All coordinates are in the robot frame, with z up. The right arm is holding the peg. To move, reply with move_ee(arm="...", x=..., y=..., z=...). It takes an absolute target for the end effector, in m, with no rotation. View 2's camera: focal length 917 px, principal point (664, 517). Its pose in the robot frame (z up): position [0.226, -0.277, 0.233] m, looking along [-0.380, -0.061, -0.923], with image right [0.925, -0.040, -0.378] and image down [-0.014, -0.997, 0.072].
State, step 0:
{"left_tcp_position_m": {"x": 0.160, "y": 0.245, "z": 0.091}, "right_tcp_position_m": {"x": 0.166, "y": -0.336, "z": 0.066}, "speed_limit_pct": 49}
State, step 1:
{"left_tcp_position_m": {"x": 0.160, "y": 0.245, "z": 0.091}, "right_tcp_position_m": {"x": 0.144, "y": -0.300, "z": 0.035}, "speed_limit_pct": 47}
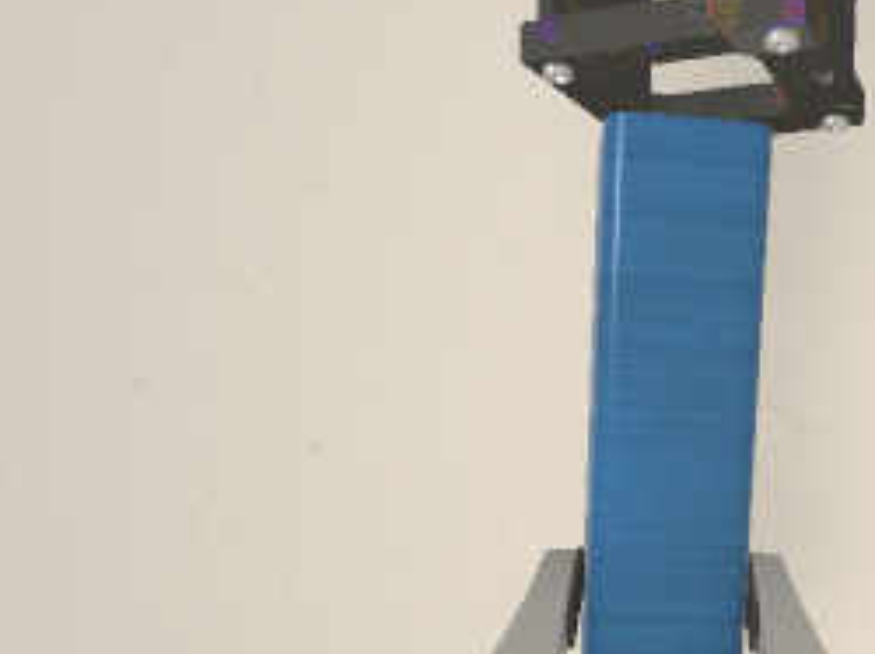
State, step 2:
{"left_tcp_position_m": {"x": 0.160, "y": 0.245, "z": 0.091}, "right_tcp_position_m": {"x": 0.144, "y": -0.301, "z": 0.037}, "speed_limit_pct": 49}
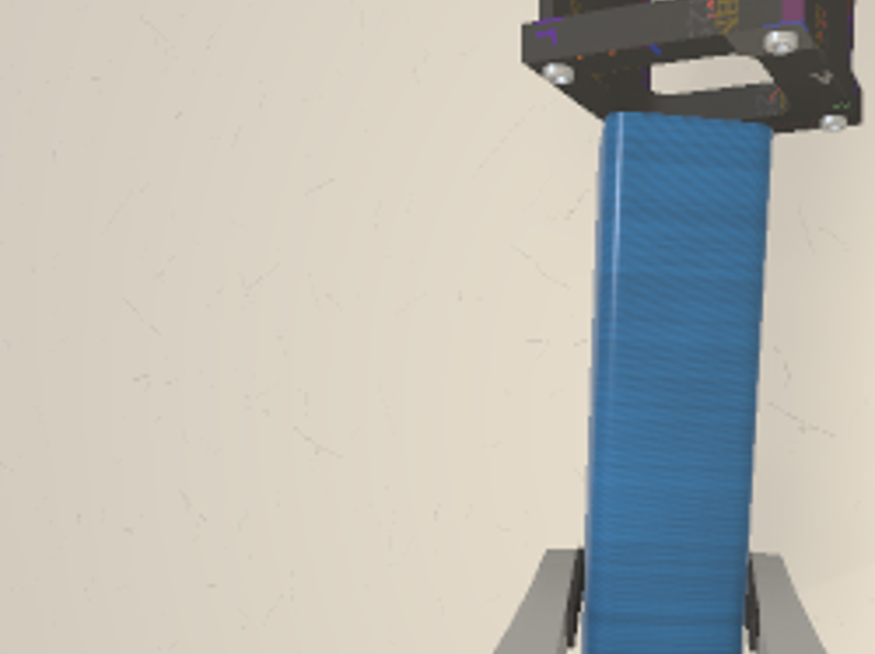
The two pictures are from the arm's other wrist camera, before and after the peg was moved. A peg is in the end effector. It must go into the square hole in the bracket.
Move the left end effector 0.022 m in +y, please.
move_ee(arm="left", x=0.160, y=0.267, z=0.091)
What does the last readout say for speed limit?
49%
